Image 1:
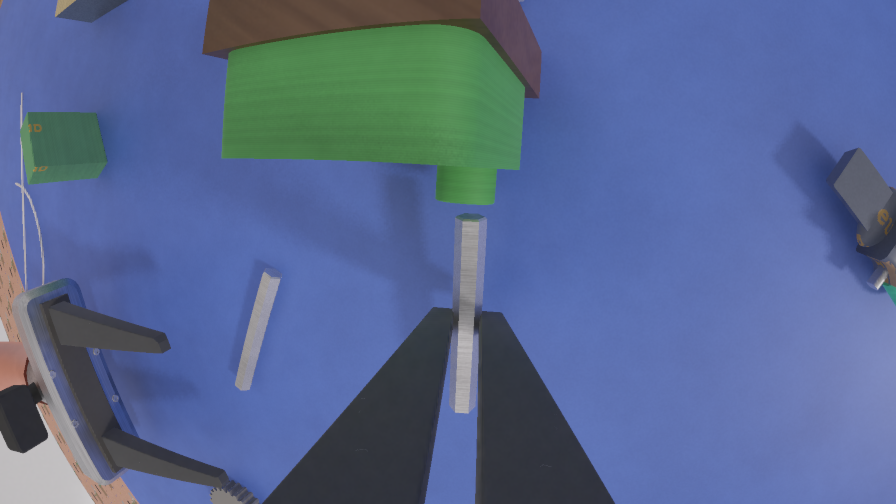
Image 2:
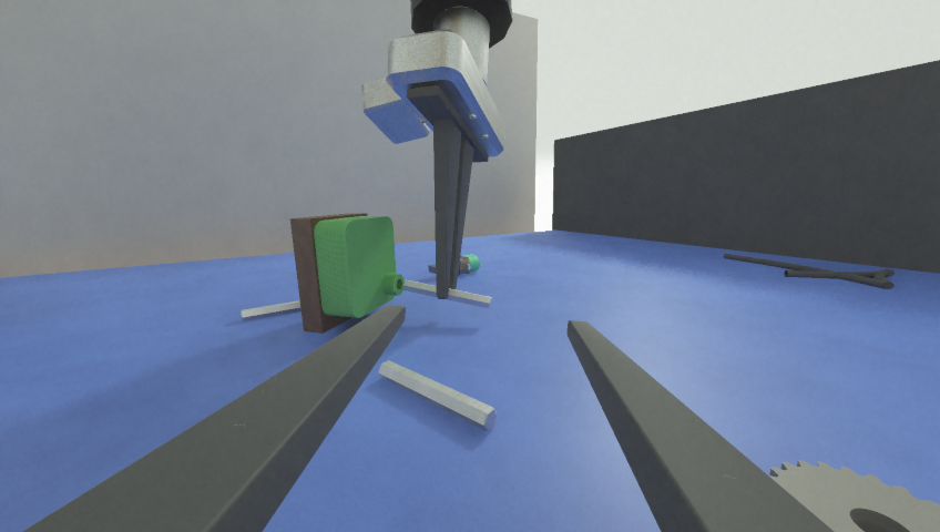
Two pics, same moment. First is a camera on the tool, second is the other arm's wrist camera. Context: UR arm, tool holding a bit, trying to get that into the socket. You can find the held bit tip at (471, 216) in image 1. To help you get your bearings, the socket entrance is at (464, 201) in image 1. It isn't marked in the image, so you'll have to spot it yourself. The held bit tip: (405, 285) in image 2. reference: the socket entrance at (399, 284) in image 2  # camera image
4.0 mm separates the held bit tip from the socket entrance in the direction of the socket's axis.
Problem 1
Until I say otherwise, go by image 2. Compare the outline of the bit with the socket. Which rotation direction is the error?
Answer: Clockwise
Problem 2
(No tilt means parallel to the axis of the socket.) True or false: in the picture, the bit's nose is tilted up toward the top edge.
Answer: True
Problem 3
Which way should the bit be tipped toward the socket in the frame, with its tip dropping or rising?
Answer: dropping
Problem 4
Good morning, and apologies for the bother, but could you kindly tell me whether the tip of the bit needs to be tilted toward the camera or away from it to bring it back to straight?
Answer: Away
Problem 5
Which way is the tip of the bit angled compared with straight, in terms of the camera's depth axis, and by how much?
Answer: Toward the camera, 2°
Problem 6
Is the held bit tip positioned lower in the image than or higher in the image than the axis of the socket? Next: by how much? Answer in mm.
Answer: 0.0 mm
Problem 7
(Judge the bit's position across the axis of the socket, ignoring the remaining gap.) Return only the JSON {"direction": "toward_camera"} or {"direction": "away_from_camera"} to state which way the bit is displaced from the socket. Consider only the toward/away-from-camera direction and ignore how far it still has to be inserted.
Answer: {"direction": "away_from_camera"}
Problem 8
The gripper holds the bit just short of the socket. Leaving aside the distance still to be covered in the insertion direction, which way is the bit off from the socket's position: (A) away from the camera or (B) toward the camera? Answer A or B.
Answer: A
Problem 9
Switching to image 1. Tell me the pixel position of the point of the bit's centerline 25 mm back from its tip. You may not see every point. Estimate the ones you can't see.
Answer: (467, 297)
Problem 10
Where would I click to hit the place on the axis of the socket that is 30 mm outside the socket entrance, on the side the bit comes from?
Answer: (457, 303)
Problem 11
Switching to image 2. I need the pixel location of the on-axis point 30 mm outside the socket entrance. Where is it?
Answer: (436, 286)
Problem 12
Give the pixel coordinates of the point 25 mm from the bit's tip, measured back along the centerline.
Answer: (435, 291)
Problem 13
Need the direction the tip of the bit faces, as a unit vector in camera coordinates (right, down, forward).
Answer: [-0.95, -0.17, 0.27]
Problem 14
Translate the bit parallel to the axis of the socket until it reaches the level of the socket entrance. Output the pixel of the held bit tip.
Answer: (400, 284)
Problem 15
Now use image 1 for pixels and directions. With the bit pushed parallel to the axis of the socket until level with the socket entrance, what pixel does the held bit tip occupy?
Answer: (472, 202)
